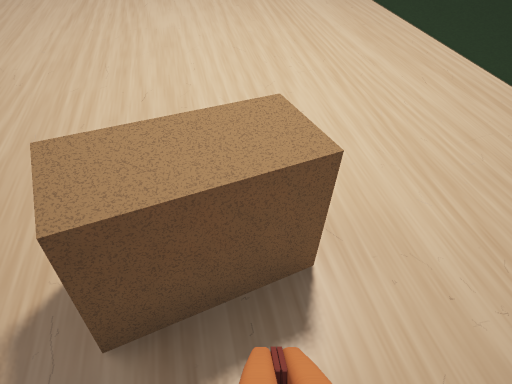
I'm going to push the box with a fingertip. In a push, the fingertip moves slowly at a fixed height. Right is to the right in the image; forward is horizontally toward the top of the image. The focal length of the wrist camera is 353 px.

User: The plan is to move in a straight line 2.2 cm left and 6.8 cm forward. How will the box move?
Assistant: It slides, and turns counterclockwise by about 10° (seen from above).
